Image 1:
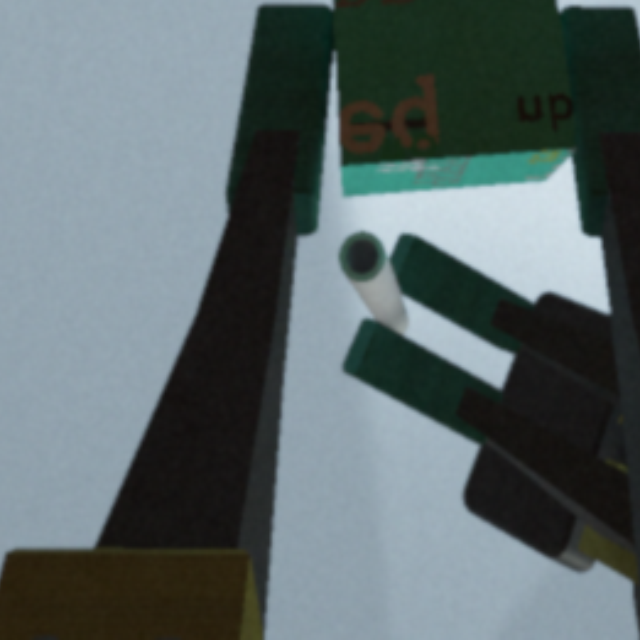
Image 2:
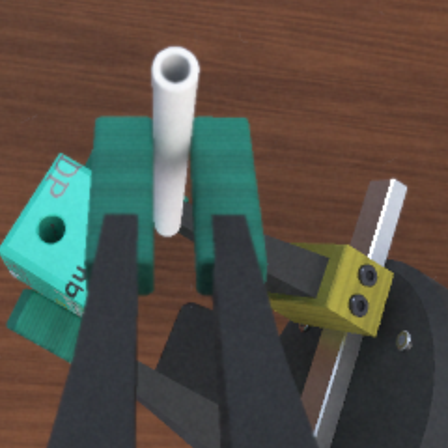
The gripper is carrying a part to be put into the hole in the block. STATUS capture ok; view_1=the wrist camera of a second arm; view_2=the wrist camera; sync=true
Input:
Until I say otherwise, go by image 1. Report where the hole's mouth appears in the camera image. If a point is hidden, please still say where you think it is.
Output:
(457, 68)
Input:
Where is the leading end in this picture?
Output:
(362, 256)
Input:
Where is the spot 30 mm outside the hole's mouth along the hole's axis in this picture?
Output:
(443, 112)
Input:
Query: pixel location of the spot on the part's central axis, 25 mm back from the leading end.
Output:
(373, 278)
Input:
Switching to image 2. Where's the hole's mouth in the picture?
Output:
(51, 228)
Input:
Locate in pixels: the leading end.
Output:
(167, 222)
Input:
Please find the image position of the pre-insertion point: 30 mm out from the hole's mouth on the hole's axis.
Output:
(36, 188)
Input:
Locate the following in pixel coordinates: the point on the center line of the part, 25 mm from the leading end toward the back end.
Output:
(168, 198)
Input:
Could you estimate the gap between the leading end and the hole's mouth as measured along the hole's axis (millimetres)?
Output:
0.4
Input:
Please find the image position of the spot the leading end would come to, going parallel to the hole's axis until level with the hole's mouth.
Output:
(167, 223)
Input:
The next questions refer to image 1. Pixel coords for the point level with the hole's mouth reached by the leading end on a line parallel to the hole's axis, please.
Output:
(362, 256)
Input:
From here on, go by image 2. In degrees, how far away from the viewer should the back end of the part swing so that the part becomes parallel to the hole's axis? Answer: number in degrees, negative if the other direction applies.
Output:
5
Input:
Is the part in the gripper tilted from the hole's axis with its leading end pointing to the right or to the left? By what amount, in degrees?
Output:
1° right
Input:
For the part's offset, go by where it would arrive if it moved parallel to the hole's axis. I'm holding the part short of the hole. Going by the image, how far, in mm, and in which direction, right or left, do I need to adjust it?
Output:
27.1 mm, left
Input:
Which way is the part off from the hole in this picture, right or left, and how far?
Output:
Right, 27.1 mm
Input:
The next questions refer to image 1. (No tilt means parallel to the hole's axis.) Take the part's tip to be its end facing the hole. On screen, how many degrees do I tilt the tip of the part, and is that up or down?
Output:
2°, down
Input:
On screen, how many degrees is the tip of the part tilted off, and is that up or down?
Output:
2°, up
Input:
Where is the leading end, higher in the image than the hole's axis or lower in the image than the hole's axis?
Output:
Lower
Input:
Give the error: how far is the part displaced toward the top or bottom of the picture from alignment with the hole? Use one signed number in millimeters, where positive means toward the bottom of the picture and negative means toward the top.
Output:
+24.3 mm
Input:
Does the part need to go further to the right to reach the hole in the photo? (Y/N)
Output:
Y
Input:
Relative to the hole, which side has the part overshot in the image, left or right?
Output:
Left
